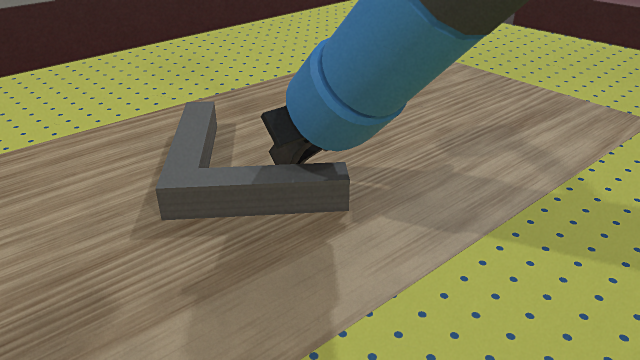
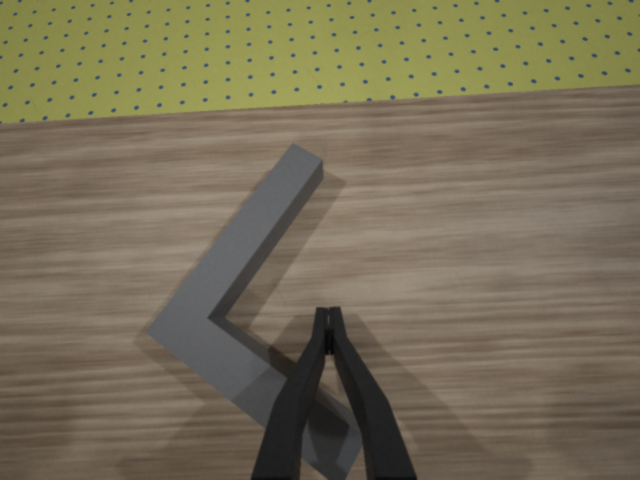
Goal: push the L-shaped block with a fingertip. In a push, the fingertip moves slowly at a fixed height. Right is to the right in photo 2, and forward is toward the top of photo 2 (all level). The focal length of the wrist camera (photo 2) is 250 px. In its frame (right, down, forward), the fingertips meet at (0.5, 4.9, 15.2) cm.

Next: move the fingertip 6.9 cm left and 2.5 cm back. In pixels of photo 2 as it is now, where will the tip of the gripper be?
(212, 364)

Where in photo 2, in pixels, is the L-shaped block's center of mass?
(257, 297)

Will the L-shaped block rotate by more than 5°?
Yes.

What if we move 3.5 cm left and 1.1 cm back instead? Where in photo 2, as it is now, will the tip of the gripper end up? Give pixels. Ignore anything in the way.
(270, 339)
